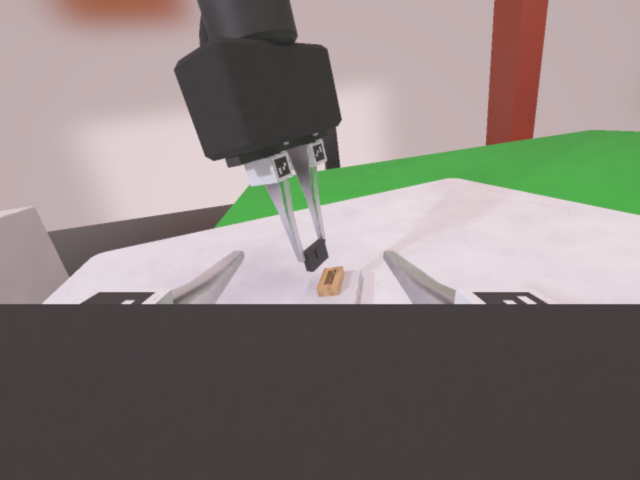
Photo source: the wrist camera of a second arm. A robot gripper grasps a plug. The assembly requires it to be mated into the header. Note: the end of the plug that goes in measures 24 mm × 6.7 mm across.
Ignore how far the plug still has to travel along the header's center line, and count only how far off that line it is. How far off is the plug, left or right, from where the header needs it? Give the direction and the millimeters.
7.1 mm left
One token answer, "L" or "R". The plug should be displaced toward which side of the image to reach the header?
R
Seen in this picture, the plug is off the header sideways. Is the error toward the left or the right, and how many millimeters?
Toward the left, 7.1 mm
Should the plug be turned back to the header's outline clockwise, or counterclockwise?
counterclockwise
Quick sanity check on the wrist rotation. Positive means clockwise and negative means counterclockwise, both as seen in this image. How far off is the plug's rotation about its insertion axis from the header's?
23°
